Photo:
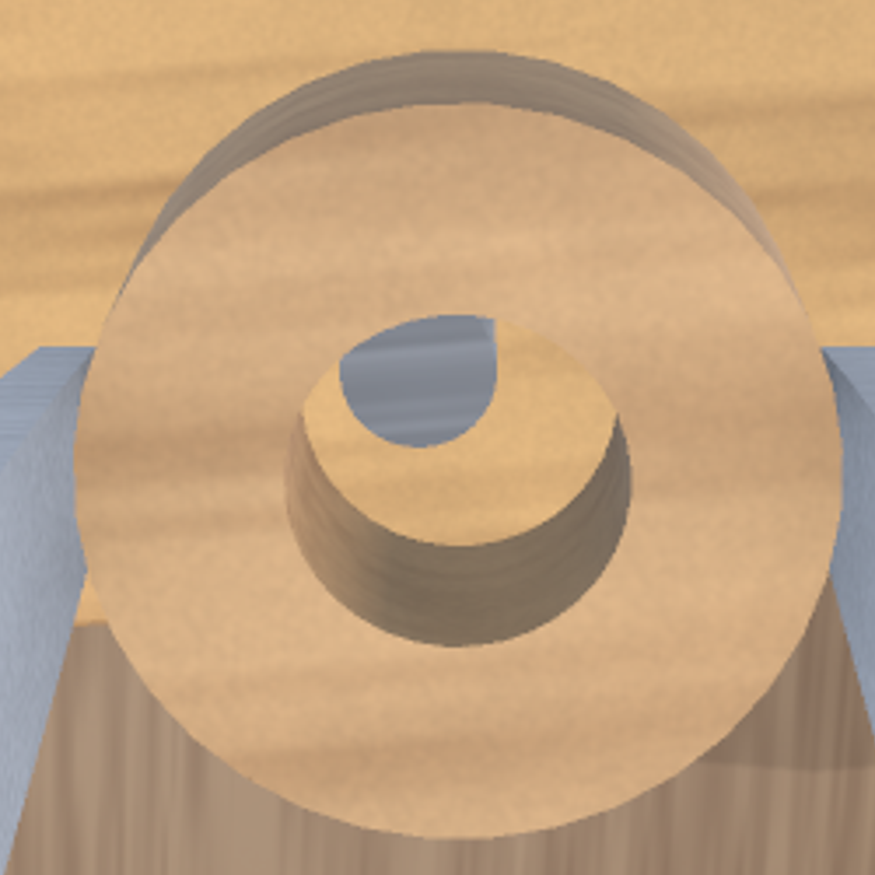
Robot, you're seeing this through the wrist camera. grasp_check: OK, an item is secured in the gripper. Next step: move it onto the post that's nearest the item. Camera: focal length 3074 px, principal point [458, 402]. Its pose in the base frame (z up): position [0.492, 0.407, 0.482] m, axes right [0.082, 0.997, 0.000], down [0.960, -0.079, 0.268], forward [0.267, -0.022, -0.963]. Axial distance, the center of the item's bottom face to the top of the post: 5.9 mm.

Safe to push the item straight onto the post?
Yes. It's lined up and straight, so slide it straight on.
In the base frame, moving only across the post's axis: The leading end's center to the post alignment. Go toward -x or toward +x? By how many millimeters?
-x, 0.2 mm
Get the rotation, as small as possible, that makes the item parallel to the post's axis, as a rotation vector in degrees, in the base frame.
[0, 0, 0]
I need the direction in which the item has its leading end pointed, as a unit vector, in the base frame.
[0.00, 0.01, -1.00]
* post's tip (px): [418, 371]
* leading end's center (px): [459, 395]
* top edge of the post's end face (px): [418, 295]
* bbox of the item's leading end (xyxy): [110, 49, 807, 721]
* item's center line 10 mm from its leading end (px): [458, 441]
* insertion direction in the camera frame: [0.00, -0.27, 0.96]
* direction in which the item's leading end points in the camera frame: [0.01, -0.27, 0.96]
